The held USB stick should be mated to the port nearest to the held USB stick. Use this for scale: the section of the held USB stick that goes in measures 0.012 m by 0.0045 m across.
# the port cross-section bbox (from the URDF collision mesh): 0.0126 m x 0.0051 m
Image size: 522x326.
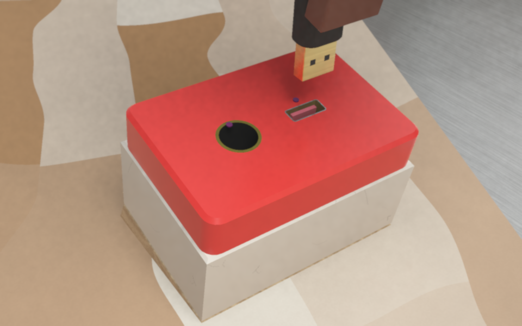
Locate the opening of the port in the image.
(305, 110)
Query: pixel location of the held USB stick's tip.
(313, 73)
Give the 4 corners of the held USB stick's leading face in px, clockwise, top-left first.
(293, 75), (324, 64), (333, 70), (302, 82)
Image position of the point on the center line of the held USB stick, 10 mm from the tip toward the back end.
(316, 43)
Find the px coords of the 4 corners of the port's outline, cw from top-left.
(284, 111), (316, 99), (326, 109), (294, 121)
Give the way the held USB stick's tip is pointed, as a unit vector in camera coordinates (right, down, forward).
[-0.03, 0.77, 0.64]
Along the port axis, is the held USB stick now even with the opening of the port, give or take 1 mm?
No
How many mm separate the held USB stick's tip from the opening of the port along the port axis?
15 mm
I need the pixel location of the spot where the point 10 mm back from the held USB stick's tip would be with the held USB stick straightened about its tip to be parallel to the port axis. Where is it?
(319, 46)
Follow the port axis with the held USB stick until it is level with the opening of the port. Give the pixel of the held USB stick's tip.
(305, 110)
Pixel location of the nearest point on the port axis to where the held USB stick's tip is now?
(313, 72)
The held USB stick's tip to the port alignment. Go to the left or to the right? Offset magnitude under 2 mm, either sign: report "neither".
neither
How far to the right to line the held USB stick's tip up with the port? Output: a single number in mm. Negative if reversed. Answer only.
0
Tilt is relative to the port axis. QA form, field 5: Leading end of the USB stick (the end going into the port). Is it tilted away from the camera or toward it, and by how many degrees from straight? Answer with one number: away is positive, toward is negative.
-6°
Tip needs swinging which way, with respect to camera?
Away from the camera.
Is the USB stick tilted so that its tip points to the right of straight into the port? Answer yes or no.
yes
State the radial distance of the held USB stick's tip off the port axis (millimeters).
0 mm
